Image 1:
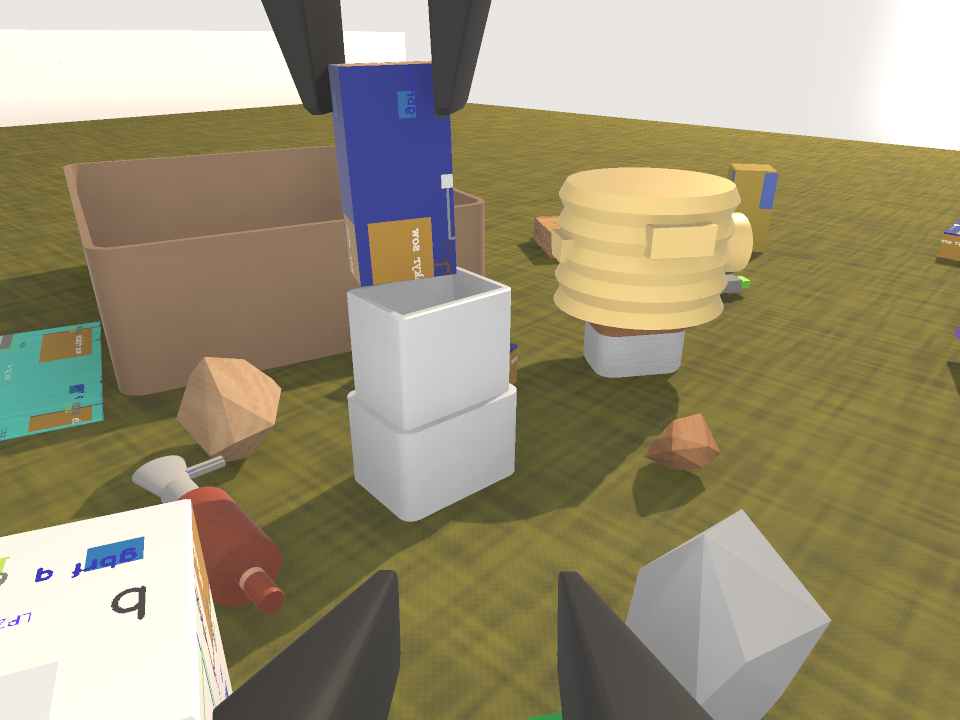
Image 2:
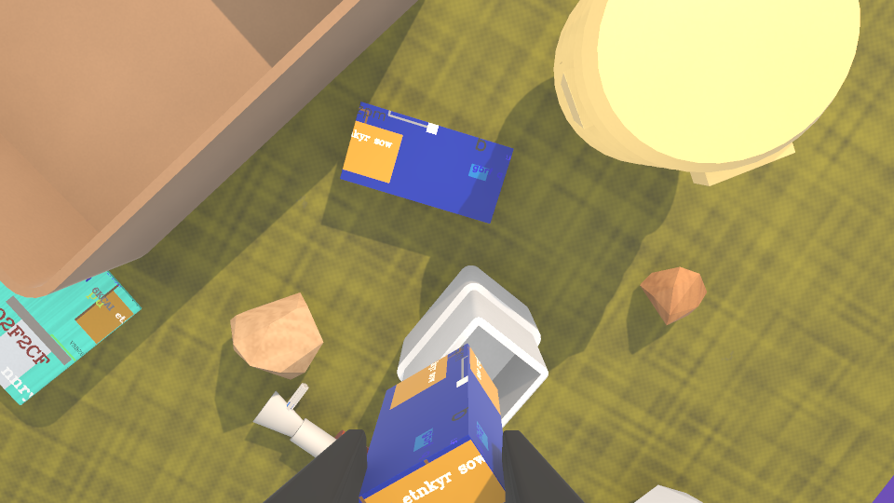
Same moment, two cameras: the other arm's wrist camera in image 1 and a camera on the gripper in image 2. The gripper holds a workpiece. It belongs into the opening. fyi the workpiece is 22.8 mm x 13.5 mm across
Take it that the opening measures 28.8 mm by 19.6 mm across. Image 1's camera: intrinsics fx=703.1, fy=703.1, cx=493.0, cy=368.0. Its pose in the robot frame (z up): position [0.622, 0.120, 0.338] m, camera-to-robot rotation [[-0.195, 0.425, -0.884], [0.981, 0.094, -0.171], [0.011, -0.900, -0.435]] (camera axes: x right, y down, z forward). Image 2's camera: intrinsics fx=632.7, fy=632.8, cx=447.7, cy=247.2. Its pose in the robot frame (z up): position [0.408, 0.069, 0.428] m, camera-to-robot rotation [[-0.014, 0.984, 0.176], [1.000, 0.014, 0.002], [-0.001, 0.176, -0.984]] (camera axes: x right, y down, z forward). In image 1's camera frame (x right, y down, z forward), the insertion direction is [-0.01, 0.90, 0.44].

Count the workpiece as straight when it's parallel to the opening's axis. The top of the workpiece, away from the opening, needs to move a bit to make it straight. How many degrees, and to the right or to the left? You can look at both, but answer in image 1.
2° to the right
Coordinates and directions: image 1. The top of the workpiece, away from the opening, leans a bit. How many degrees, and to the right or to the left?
2° to the left
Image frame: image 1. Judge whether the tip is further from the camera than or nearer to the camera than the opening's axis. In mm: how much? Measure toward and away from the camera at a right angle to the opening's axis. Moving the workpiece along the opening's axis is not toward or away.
4.3 mm further
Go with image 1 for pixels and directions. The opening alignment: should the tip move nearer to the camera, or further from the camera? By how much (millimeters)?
4.3 mm nearer
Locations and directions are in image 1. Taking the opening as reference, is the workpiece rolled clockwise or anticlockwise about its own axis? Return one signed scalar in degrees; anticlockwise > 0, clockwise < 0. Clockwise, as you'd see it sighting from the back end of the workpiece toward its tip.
-19
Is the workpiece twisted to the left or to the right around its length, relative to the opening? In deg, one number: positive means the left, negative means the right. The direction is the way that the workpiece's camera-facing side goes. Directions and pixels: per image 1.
+19
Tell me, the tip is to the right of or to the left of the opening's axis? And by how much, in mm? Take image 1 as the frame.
6.3 mm left
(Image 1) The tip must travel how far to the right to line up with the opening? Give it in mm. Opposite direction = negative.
+6.3
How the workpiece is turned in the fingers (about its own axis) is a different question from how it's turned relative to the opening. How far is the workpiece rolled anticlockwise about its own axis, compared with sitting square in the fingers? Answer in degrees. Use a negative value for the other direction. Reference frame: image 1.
+32
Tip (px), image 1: (402, 272)
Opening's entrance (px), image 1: (429, 289)
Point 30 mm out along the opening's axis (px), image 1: (425, 157)
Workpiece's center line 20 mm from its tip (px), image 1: (395, 187)
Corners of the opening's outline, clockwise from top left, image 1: (354, 291), (452, 267), (503, 287), (402, 315)
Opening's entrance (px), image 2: (472, 393)
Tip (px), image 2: (441, 389)
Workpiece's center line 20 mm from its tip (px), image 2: (438, 428)
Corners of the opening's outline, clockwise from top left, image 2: (478, 325), (541, 374), (465, 459), (403, 413)
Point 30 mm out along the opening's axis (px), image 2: (477, 455)
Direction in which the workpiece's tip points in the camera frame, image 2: [0.03, -0.18, 0.98]
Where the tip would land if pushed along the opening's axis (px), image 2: (442, 384)
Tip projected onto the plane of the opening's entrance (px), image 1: (402, 283)
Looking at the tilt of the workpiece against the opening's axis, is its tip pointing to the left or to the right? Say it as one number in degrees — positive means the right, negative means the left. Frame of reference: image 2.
+2
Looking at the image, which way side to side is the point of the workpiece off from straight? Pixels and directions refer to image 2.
Right
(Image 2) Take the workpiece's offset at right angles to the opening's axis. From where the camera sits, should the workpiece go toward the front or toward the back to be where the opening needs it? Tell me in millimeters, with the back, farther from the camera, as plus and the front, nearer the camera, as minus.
+2.6 mm
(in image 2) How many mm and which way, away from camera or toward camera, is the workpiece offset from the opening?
2.6 mm toward the camera.
